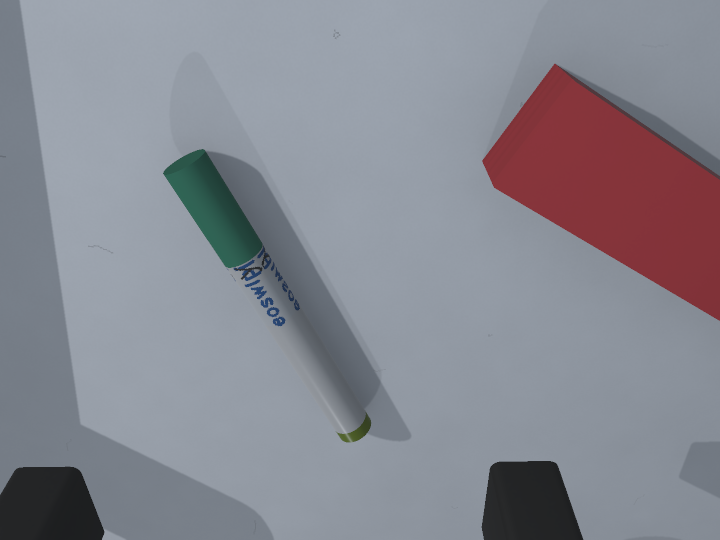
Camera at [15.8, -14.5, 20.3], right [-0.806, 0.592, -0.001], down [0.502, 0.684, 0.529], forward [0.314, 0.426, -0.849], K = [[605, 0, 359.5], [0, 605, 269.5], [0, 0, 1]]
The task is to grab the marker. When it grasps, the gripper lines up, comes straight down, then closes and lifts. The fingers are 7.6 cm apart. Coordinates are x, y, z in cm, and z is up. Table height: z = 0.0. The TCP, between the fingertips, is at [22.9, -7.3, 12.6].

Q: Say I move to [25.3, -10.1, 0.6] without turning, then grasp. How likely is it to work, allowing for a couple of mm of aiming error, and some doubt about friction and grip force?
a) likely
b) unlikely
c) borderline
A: a
